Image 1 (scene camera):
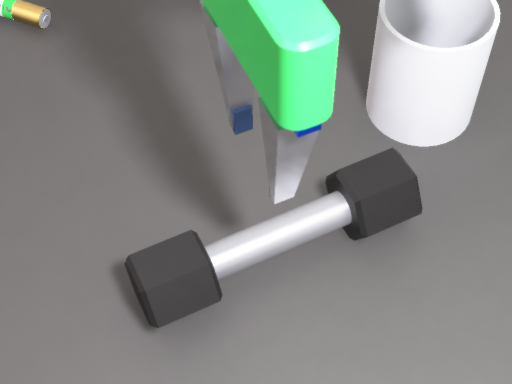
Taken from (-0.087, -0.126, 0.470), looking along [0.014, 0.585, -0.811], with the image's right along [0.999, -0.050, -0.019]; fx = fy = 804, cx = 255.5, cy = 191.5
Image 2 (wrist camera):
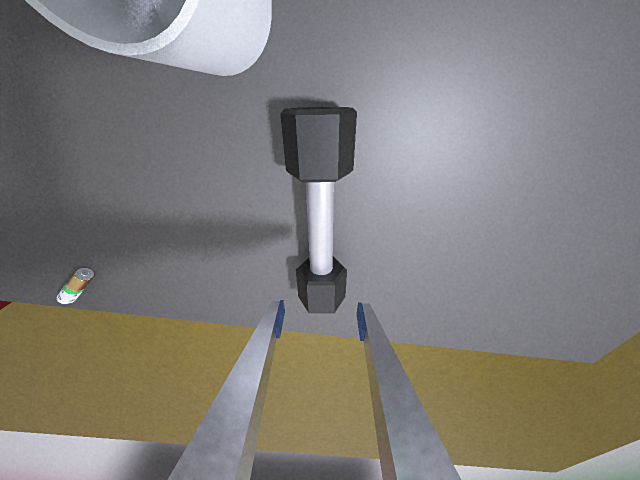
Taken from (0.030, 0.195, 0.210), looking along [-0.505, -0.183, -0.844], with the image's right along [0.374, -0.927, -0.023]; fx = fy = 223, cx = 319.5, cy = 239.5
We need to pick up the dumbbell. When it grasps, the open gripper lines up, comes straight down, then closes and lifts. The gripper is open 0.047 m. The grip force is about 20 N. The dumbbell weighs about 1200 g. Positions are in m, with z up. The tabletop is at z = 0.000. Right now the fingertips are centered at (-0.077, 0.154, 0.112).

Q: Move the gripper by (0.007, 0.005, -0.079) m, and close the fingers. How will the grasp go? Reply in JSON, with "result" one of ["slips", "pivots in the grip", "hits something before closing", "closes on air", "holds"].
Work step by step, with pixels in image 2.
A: Open fingertips: (294, 232) and (345, 234)
Their height above the table: 0.033 m
Way in: clear.
The fingers overlap it by 0.003 m from their tips.
They meet a corner or a slope.
That's too steep for friction to hold.
Answer: {"result": "slips"}
